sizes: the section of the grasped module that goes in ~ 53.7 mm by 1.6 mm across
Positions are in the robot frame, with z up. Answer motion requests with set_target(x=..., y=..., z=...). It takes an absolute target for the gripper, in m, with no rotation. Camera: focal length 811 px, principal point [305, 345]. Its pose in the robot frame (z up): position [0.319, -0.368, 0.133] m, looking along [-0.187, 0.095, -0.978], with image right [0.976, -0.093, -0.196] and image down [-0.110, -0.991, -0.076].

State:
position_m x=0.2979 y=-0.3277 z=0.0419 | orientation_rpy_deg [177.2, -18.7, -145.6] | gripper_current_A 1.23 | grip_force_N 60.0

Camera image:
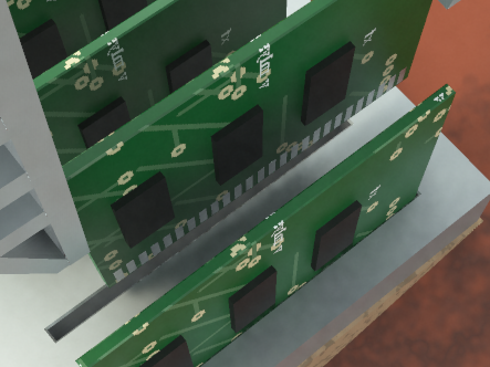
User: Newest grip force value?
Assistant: 60.0 N
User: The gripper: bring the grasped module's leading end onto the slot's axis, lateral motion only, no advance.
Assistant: set_target(x=0.2900, y=-0.3323, z=0.0450)
